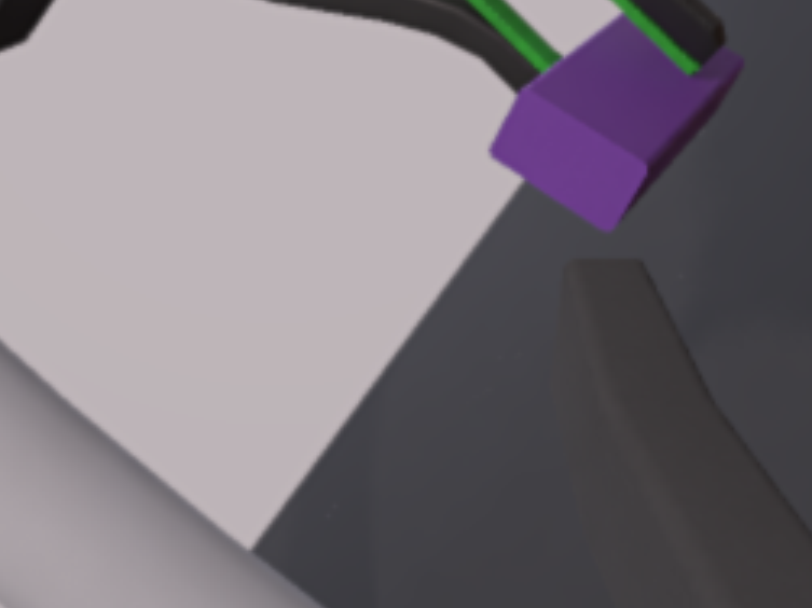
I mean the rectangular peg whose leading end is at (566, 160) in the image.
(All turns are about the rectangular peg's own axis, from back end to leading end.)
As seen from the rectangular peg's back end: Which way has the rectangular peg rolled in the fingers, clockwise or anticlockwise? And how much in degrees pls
clockwise, 14°
